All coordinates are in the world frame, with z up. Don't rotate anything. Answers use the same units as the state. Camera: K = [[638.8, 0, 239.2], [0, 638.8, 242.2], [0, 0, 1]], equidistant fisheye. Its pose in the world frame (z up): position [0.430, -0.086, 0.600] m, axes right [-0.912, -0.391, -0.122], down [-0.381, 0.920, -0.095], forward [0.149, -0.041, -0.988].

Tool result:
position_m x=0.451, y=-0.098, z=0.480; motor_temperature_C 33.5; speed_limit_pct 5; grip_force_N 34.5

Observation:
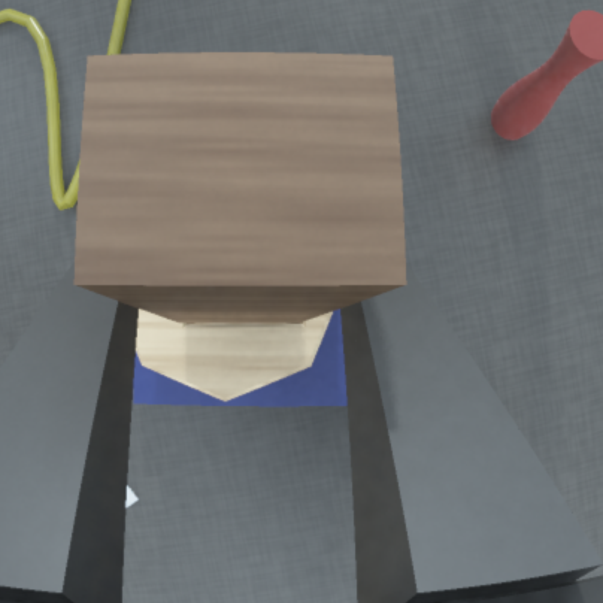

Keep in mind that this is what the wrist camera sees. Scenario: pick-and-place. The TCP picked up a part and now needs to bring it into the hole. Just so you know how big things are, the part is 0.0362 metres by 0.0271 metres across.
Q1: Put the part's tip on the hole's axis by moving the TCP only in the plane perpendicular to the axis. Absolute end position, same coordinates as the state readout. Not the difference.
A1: x=0.451, y=-0.098, z=0.480

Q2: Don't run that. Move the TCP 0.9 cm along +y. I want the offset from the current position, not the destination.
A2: x=0.000, y=0.009, z=0.000

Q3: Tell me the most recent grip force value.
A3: 34.5 N
